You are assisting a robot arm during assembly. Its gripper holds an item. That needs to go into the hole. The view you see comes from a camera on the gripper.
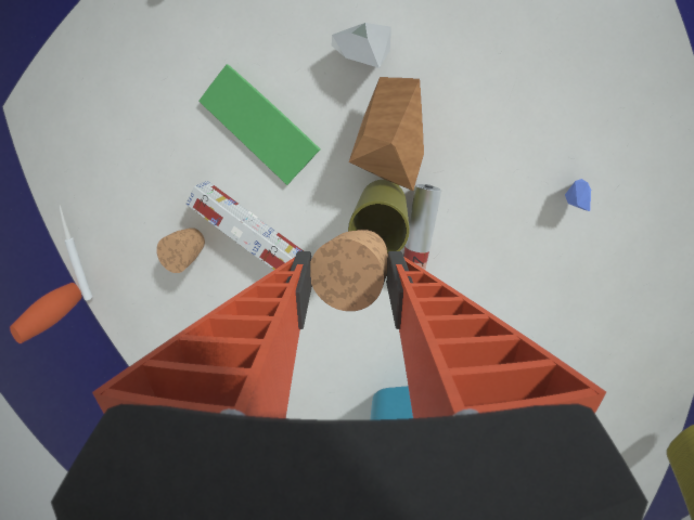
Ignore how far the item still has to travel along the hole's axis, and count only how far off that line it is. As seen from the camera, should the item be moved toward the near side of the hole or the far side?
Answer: near
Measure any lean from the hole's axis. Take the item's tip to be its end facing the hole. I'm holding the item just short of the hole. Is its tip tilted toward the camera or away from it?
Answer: Away from the camera.
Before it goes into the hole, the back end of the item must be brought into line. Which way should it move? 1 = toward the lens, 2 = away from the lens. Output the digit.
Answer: 2
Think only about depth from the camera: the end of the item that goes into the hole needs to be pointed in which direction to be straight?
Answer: Toward the camera
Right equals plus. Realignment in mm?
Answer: 5 mm
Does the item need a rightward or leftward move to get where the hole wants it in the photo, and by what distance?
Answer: Rightward, 5 mm
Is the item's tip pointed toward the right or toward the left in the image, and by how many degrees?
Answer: Toward the right, 8°
